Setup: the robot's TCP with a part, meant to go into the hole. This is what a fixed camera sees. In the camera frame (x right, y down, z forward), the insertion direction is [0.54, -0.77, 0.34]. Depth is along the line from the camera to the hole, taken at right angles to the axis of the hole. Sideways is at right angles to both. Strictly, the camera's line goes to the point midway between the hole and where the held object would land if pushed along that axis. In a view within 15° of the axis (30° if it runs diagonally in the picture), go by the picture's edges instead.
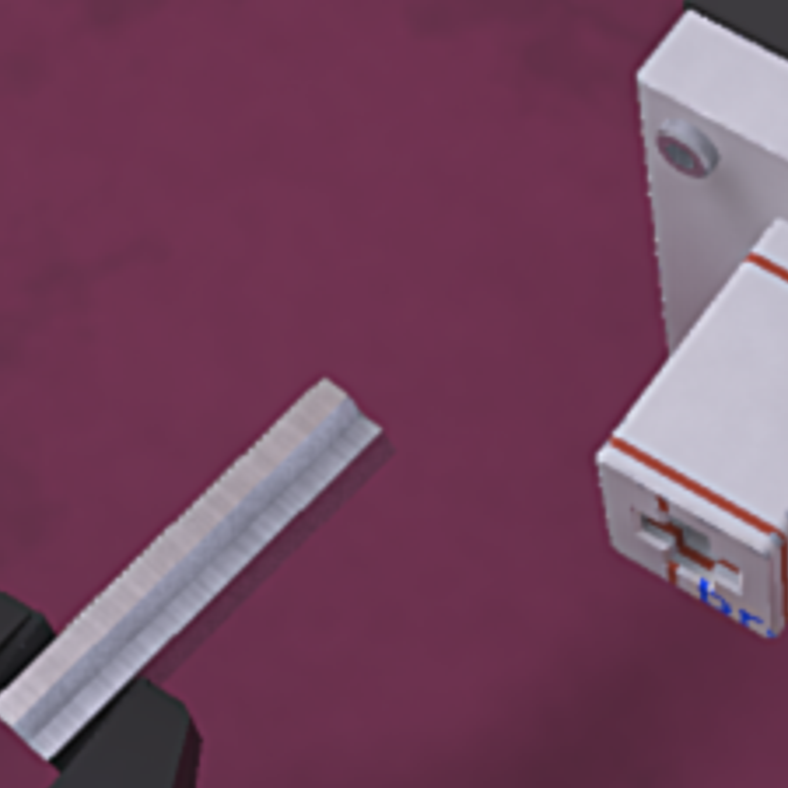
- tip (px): (357, 416)
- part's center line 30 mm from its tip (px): (111, 658)
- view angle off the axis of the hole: 70°
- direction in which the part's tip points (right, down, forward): [0.67, -0.71, 0.21]
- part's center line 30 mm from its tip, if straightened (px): (147, 680)
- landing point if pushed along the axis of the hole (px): (389, 377)

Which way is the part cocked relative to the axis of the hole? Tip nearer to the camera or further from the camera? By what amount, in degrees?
nearer, 9°

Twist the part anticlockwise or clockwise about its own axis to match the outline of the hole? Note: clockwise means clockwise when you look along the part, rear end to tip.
clockwise

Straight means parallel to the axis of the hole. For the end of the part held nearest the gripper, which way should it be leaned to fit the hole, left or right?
right

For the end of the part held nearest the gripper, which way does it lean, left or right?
left

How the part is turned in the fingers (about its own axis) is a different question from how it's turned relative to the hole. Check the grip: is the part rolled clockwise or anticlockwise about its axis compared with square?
anticlockwise

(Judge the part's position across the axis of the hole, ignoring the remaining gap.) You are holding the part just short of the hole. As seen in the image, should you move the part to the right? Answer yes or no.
Yes

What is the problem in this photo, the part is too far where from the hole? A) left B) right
A
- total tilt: 11°
